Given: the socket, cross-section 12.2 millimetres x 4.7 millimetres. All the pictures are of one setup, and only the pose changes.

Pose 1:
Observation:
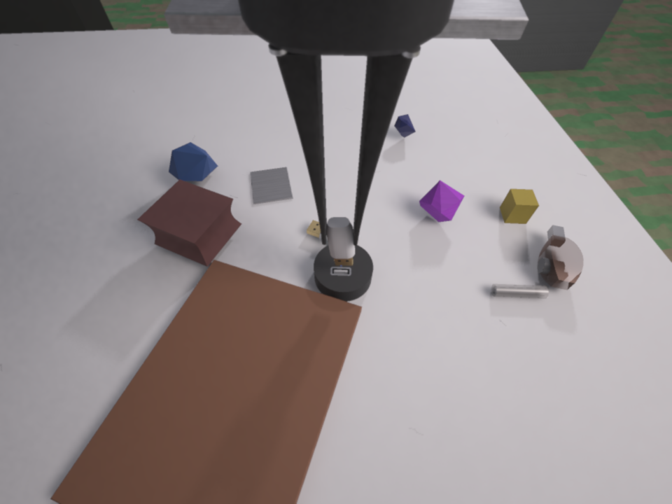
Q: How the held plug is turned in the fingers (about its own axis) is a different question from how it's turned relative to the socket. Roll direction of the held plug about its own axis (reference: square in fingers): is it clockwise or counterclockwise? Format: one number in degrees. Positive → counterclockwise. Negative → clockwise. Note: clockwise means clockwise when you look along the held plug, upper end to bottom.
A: -2
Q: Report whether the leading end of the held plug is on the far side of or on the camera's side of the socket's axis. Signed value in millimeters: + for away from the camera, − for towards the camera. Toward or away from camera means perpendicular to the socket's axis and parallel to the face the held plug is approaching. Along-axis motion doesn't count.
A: -0.1
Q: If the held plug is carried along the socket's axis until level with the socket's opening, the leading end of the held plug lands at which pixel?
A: [343, 271]
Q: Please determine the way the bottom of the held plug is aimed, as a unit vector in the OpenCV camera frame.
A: [0.10, 0.59, 0.80]
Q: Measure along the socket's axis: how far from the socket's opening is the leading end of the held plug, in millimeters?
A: 10.9 mm

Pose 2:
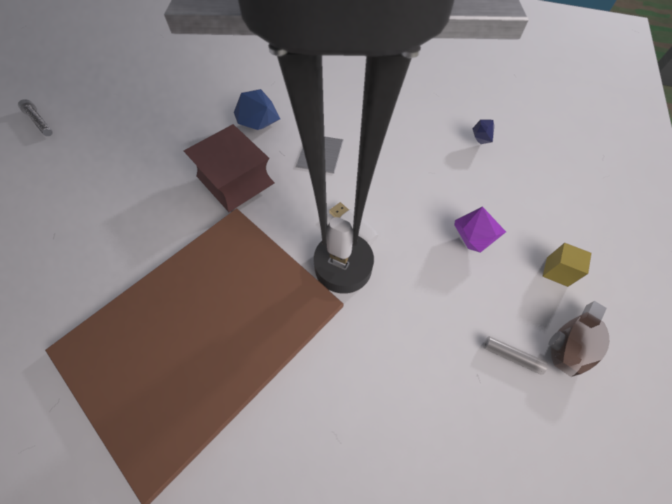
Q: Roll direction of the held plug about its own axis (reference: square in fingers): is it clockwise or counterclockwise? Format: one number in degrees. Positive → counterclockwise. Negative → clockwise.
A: -25
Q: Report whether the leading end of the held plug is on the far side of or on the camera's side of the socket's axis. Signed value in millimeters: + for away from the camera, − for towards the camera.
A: 0.0
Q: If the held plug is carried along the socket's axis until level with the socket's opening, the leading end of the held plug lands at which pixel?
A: [338, 262]
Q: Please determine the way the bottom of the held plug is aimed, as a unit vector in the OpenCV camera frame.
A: [-0.01, 0.49, 0.87]
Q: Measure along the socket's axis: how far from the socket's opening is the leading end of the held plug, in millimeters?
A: 5.7 mm

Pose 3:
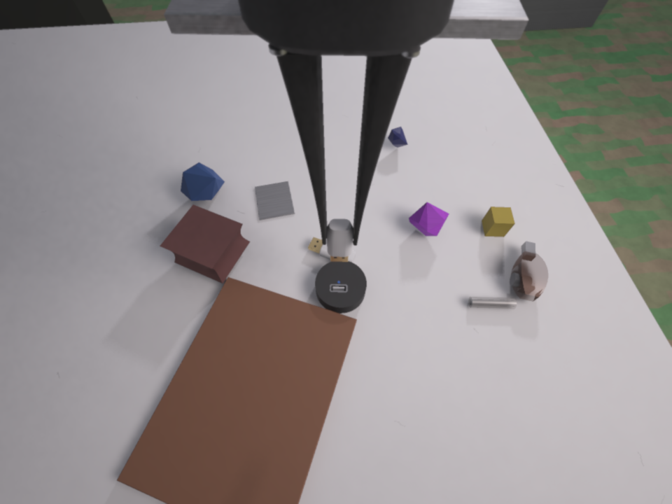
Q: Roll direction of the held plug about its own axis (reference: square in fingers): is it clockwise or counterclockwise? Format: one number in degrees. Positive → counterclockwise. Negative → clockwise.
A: 0
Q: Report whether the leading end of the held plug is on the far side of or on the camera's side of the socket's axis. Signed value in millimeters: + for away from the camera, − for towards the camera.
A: 0.0
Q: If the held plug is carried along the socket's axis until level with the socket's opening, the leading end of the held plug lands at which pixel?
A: [338, 288]
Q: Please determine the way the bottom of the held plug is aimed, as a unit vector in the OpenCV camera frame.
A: [0.00, 0.49, 0.87]
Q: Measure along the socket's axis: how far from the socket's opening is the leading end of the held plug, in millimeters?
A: 51.3 mm

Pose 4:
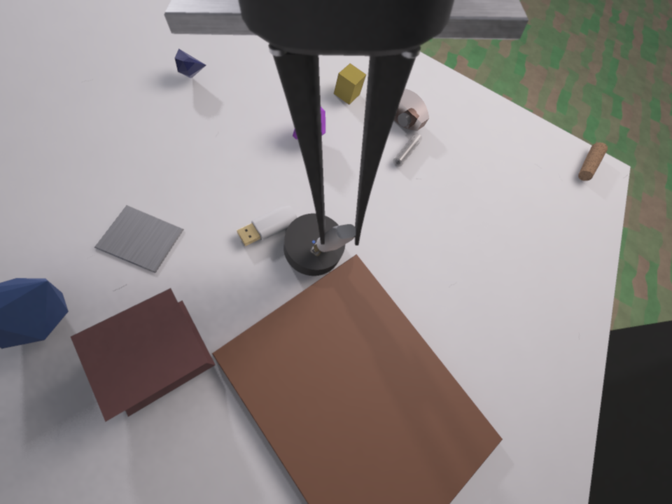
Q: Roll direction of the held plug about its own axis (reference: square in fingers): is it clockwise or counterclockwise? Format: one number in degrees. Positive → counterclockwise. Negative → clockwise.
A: 17
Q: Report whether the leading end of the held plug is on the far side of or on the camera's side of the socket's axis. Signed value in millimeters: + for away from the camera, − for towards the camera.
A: -0.7
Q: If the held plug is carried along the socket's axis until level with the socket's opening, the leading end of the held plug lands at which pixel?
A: [321, 248]
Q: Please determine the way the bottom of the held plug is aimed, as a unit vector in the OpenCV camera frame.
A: [-0.37, 0.22, 0.90]
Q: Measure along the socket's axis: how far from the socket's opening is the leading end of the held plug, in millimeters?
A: 1.3 mm

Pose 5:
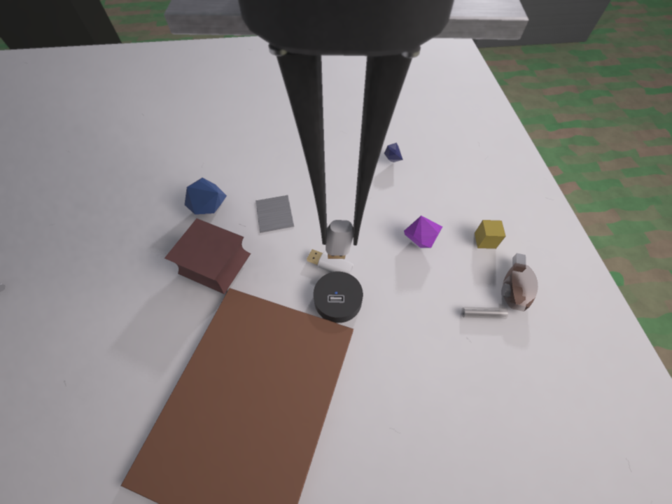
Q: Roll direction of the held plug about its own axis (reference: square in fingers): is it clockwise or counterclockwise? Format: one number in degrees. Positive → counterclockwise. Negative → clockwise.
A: 2
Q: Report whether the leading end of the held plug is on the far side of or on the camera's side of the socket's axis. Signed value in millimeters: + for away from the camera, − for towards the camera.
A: 3.9
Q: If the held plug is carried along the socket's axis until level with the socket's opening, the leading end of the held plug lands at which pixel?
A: [336, 294]
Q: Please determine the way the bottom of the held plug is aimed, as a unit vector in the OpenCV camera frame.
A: [-0.07, 0.43, 0.90]
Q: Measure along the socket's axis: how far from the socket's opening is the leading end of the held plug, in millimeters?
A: 65.5 mm

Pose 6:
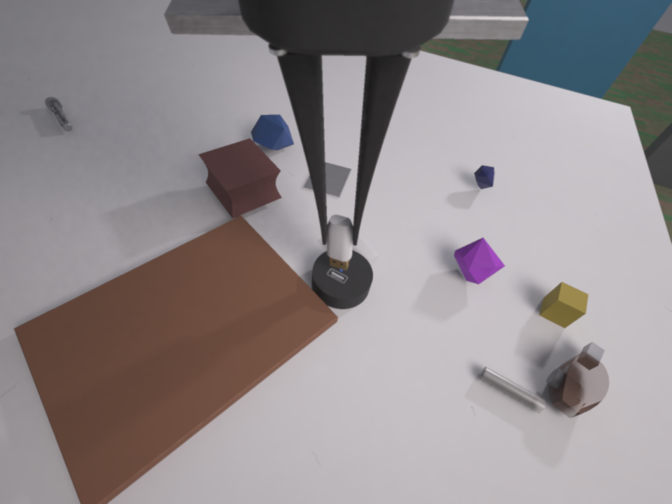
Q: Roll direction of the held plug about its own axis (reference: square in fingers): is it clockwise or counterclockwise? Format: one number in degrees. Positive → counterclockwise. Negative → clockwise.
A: -21
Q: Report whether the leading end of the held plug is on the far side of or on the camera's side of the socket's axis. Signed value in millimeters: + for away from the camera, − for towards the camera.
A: 2.2
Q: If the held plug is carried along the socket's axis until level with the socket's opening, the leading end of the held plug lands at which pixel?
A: [337, 273]
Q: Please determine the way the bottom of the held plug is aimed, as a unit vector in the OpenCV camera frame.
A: [-0.01, 0.66, 0.75]
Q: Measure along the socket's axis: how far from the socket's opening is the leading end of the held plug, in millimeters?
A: 8.6 mm

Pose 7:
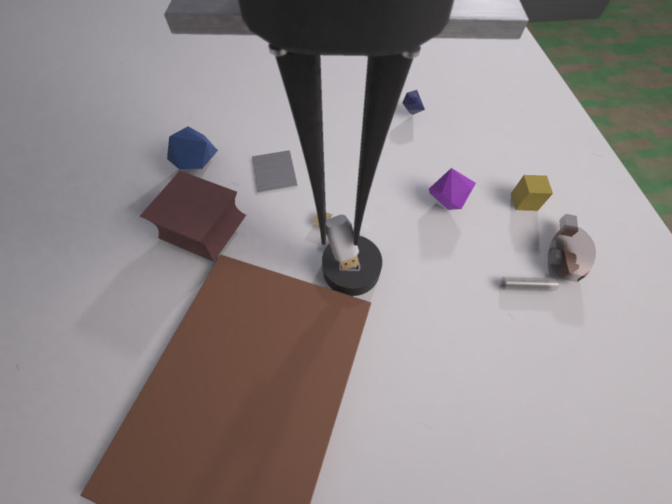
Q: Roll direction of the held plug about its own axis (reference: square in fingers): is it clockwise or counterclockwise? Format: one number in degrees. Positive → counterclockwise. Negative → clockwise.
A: 20
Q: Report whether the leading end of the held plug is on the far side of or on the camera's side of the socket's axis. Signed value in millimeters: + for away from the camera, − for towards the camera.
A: -3.1
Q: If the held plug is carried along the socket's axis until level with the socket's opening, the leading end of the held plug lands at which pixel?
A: [349, 270]
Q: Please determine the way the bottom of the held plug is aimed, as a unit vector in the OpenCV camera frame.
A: [0.22, 0.65, 0.73]
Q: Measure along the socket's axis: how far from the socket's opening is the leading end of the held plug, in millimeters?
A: 7.6 mm

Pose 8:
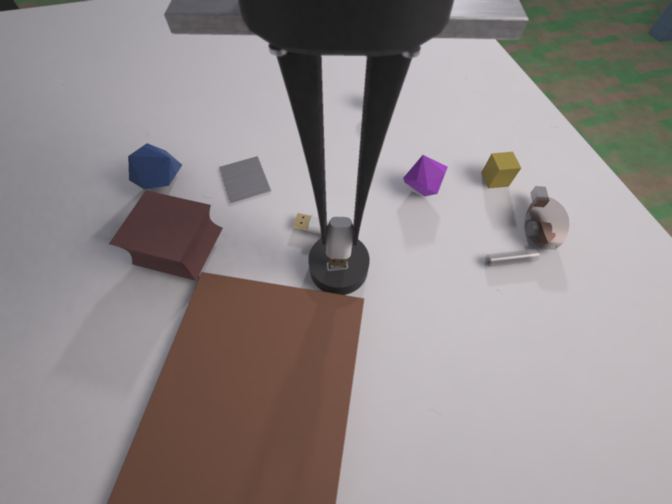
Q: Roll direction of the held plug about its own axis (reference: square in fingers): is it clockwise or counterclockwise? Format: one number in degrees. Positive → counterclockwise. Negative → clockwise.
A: 0
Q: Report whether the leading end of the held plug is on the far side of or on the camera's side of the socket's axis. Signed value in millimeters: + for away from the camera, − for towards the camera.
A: -0.1
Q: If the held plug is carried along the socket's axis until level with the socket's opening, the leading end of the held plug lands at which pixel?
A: [337, 265]
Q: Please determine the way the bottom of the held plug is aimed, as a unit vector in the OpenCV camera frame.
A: [-0.04, 0.61, 0.79]
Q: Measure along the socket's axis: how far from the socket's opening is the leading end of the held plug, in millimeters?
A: 3.2 mm
